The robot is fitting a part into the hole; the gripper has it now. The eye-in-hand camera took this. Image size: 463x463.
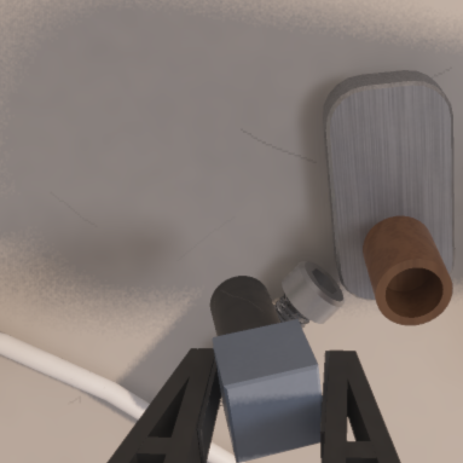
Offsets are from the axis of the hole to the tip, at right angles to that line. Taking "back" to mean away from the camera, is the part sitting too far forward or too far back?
too far forward
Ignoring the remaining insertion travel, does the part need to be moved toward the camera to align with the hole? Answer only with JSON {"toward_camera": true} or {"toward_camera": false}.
{"toward_camera": false}
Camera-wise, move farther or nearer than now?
Farther
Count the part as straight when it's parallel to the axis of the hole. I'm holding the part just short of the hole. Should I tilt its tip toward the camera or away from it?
Toward the camera.
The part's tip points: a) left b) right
a
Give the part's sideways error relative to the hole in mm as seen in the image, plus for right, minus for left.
-38.2 mm
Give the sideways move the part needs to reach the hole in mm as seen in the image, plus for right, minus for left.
+38.2 mm
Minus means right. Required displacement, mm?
-38.2 mm
